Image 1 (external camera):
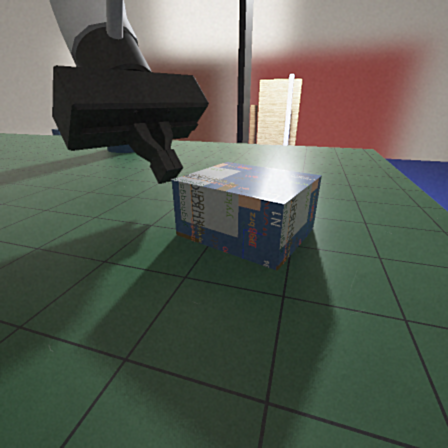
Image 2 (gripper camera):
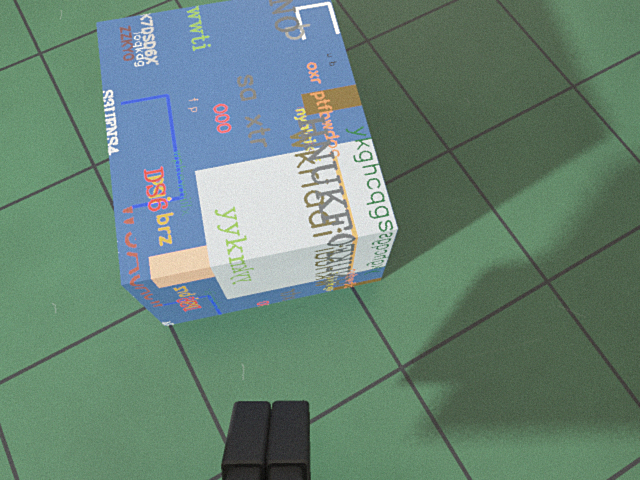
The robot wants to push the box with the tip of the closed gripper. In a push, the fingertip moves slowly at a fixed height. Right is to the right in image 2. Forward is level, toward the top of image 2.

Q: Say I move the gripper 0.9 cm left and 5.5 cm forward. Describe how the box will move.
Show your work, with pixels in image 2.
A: The push goes from (273, 441) to (249, 239).
In image 2, it goes mostly up.
The center of mass is at (244, 157). Projected to the push's height, it's at (241, 142).
The push's line passes through the center of mass.
Pushing up, through the center of mass, slides it with almost no turn.
Answer: It slides along with almost no turn.

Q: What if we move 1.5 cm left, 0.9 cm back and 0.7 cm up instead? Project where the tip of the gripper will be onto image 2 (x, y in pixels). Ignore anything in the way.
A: (207, 478)

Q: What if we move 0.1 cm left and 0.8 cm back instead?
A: (268, 473)
